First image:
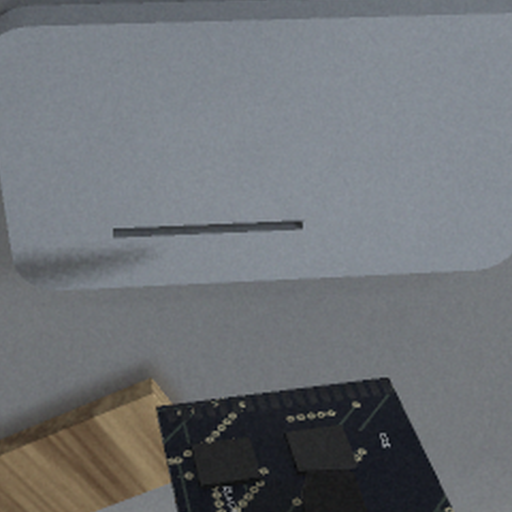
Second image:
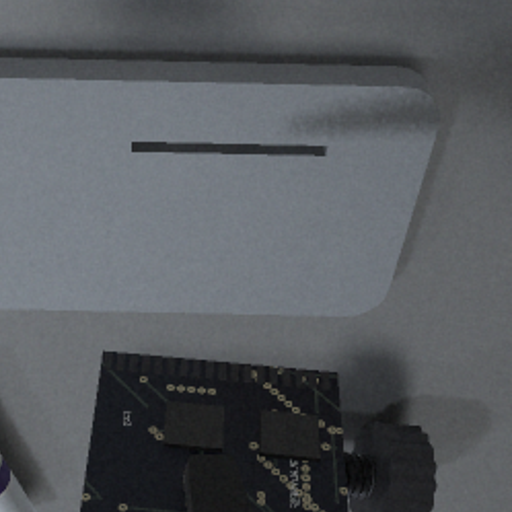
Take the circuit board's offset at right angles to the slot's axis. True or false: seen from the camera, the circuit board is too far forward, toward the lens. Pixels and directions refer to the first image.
True

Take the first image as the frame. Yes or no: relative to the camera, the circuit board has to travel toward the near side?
No

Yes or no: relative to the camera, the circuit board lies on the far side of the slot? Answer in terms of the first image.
No

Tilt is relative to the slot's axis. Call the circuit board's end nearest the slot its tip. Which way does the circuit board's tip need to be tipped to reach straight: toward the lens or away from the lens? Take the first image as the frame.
Toward the lens, by 3°.

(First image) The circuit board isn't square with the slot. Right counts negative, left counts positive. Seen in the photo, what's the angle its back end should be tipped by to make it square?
6°

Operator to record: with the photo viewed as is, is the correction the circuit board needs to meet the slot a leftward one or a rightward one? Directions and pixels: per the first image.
Leftward

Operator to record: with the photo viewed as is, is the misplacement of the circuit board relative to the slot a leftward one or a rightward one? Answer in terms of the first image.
Rightward
